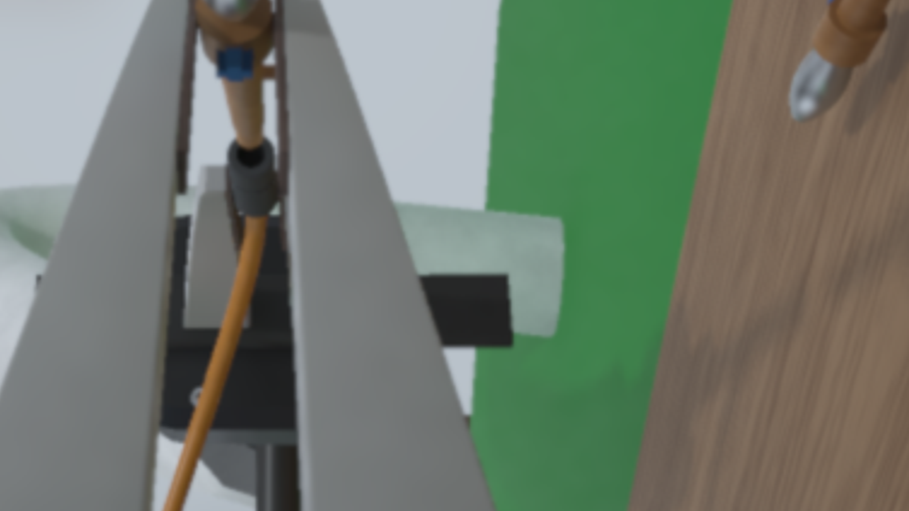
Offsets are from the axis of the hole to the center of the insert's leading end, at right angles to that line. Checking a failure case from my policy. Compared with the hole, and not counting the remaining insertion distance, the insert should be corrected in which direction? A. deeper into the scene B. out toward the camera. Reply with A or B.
A
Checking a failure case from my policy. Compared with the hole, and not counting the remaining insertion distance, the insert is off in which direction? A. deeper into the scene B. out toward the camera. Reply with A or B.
B
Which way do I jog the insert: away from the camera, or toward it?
away
